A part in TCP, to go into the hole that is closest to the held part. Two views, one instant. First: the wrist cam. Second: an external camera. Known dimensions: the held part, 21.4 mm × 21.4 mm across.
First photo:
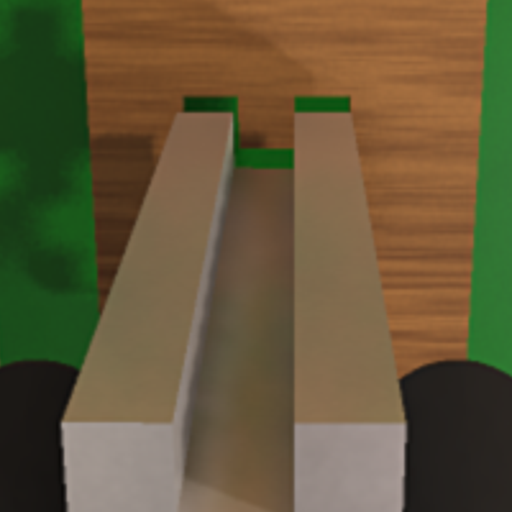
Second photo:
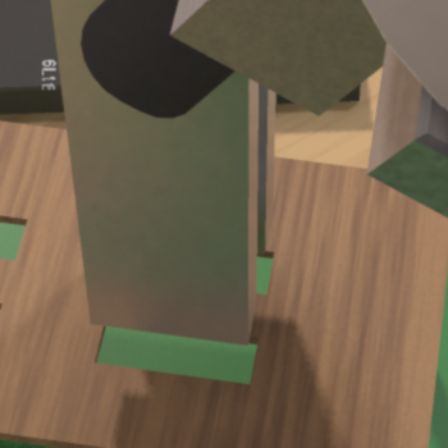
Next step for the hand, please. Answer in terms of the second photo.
It's lined up and straight, so slide it straight in.
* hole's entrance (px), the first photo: (266, 178)
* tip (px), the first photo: (264, 198)
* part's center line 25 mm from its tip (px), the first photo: (259, 258)
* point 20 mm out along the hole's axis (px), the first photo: (264, 220)
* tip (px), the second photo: (184, 267)
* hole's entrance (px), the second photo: (186, 305)
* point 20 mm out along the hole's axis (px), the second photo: (182, 226)
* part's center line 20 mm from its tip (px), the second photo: (180, 183)
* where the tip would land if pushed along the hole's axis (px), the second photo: (186, 306)
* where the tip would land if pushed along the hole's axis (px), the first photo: (265, 178)
